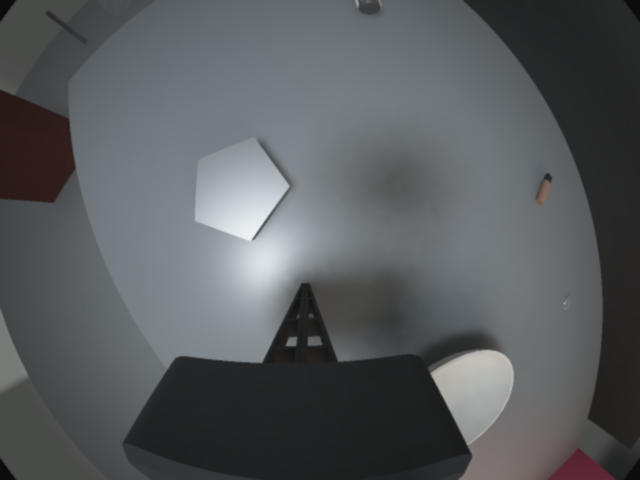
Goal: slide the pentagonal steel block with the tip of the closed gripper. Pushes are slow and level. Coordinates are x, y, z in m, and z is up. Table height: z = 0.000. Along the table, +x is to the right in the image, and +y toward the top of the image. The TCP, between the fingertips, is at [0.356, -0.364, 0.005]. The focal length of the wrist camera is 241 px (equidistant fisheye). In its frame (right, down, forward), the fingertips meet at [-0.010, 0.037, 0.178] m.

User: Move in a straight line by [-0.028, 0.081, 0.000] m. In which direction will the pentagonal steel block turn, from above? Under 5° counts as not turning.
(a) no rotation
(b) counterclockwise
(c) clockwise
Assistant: b

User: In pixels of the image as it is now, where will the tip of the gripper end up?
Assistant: [269, 181]

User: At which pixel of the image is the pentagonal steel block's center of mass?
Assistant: [237, 188]

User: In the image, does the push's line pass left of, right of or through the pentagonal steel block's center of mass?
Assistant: Right of it
